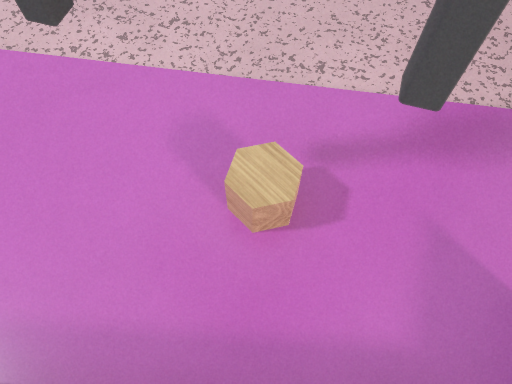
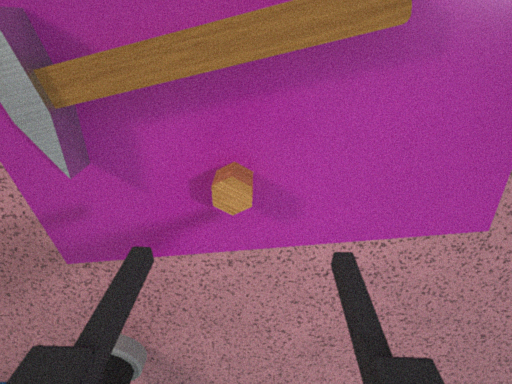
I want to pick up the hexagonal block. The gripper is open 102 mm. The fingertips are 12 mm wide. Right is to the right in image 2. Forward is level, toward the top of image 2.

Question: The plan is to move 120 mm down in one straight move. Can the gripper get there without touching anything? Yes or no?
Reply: No
